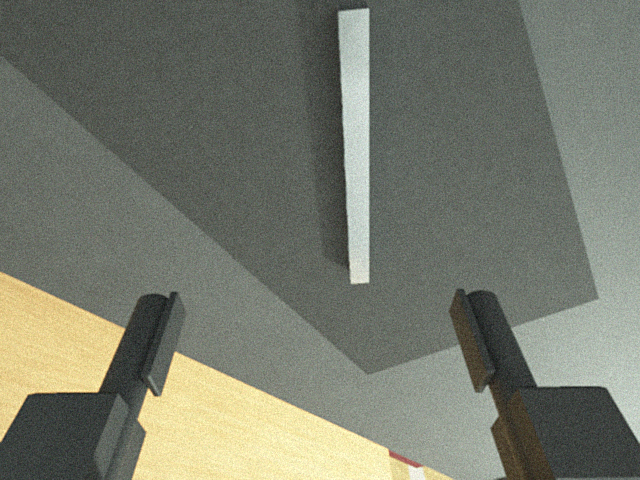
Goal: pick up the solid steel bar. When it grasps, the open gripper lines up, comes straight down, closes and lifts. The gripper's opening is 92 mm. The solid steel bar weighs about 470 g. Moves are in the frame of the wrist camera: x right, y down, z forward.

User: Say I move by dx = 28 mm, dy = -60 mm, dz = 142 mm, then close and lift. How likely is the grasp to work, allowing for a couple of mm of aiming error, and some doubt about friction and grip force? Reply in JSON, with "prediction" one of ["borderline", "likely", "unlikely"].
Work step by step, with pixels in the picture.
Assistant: Open fingertips: [293, 185] and [422, 184]
Their height above the table: 22 mm
Way in: clear.
Between the pads: nothing. They close 5 mm short of it.
Answer: {"prediction": "unlikely"}
